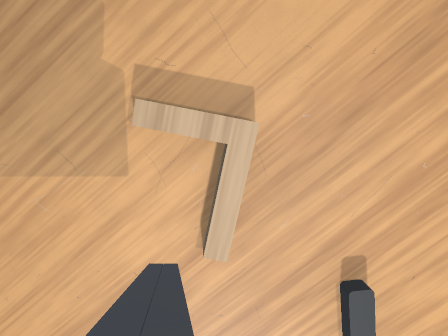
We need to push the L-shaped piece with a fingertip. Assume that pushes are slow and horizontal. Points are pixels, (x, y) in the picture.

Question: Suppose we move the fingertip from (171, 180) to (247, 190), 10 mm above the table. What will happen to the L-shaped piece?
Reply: It slides, and turns counterclockwise by about 15° (seen from above).
